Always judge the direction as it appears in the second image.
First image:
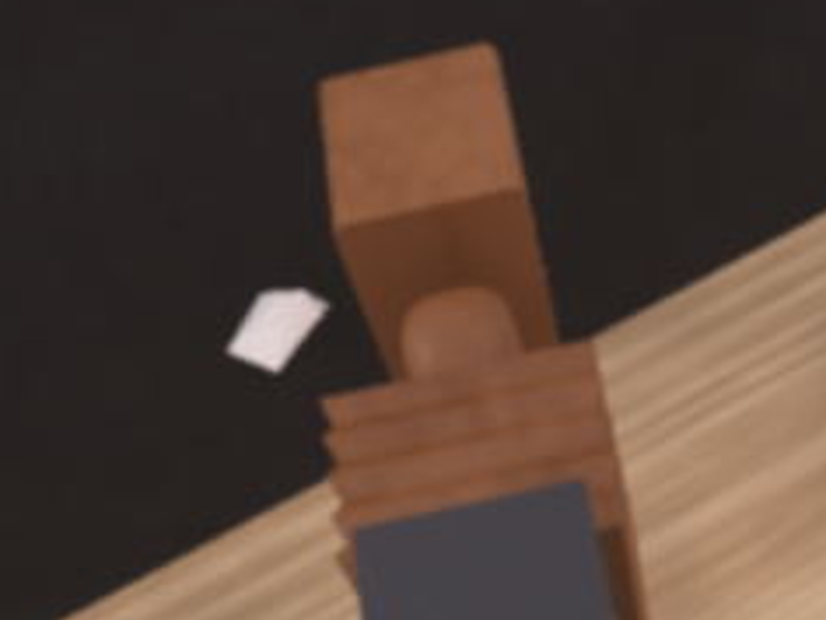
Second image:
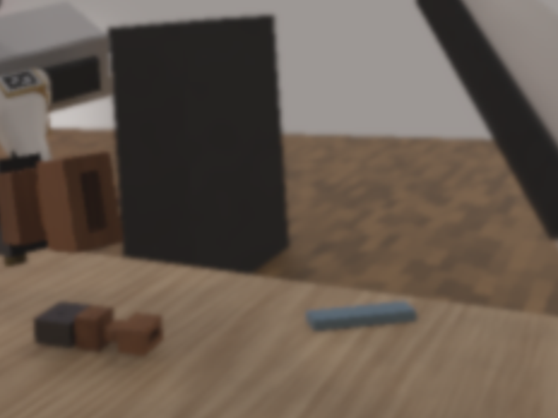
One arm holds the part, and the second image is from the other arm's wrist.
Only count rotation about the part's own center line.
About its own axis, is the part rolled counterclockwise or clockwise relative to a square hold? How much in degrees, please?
Clockwise, 7.1 degrees
